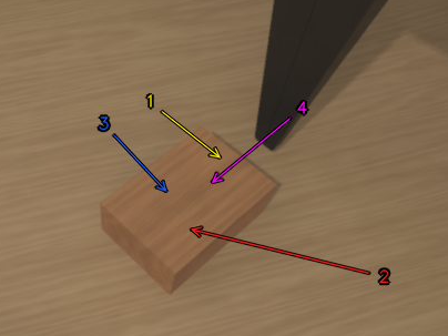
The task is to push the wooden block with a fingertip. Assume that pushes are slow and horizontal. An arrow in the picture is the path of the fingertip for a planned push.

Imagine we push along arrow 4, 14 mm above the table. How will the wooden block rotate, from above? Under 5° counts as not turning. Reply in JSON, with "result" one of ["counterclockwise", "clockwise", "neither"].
{"result": "neither"}
